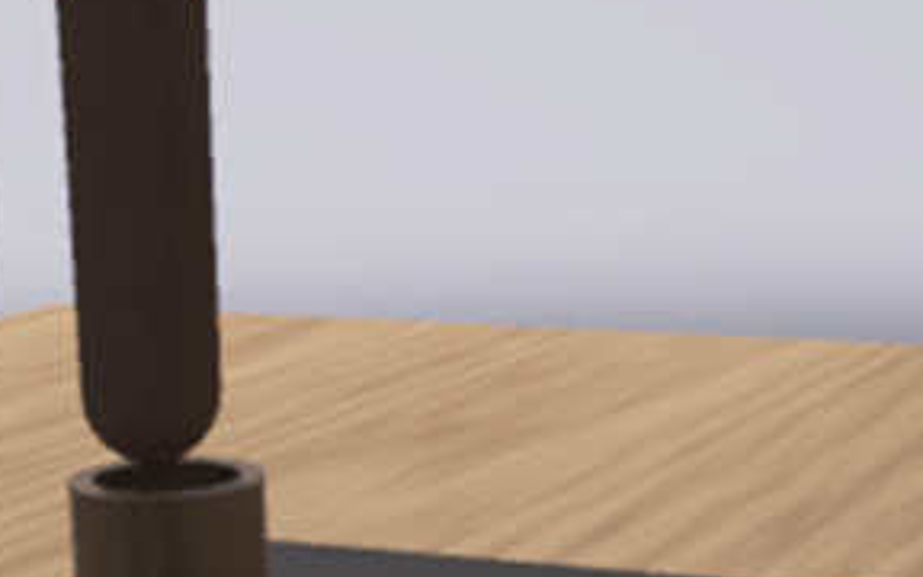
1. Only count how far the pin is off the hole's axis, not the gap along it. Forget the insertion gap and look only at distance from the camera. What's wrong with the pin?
Too far from the camera.
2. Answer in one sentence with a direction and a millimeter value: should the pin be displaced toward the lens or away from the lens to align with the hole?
It should be displaced 1.7 mm toward the lens.
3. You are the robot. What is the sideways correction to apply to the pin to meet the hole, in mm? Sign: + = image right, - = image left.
+0.8 mm
